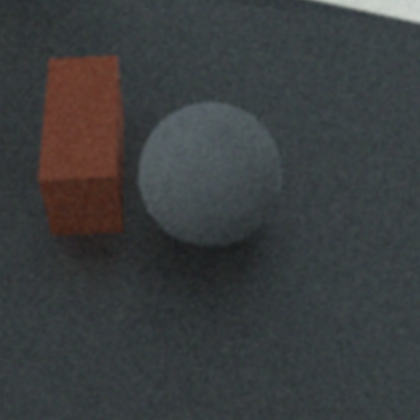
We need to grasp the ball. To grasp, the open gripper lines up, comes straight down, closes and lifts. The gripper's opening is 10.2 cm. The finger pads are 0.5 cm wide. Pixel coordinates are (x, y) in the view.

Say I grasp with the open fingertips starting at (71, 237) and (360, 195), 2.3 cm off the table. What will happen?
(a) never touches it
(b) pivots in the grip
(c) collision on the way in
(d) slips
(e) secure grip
d
